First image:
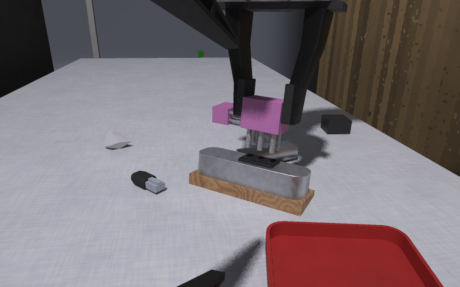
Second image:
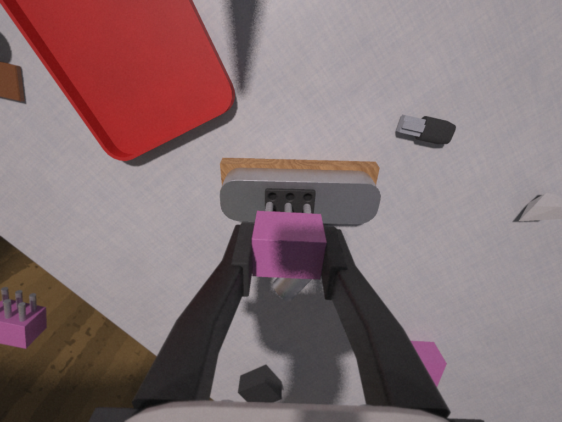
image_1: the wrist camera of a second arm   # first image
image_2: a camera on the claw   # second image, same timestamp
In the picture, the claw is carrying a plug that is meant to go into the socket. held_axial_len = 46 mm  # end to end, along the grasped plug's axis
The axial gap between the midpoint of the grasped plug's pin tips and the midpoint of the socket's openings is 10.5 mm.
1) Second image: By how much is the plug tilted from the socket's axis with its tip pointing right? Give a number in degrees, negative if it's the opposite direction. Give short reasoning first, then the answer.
Tip at (287, 213)
30 mm back along its center line: (287, 241)
If it were straight, that would be at (288, 241)
The difference has a component of 0.5 px left
At about 1.76 px/mm, that's 0.5 / 1.76 = 0.3 mm
Its back end leans asin(0.3 / 30) = 1° that way, so its tip points right
Answer: 1
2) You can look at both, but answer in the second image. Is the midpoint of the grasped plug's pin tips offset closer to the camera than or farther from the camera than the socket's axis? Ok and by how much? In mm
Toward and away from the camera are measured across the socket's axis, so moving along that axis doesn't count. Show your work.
The second image: tip at (287, 213), socket at (289, 204)
The first image: tip at (262, 148), socket at (259, 159)
Let g be the gap along the axis, d the offset away from the second image's camera, and s the offset to the right in the second image
s ≈ -1.5 mm
In the second image it looks 5.9 mm out along the axis: 0.49 g + 0.87 d + 0.01 s = 5.9
In the first image it looks 10.1 mm out along the axis: 0.96 g + 0.28 d + 0.1 s = 10.1
Solving: g = 10.4 mm, d = 0.9 mm
Answer: 0.9 mm farther
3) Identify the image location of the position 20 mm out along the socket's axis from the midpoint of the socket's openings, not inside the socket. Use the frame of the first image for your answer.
(261, 138)
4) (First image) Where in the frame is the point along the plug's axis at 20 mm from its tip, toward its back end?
(264, 127)
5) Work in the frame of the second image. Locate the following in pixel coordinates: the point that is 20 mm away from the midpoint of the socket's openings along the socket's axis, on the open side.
(290, 220)
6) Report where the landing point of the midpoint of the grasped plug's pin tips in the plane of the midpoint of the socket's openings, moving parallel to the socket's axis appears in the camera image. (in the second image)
(287, 206)
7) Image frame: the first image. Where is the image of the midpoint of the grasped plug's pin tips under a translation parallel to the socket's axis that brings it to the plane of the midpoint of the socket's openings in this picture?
(261, 159)
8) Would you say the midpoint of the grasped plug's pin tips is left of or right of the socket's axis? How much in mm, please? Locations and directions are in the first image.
1.7 mm right
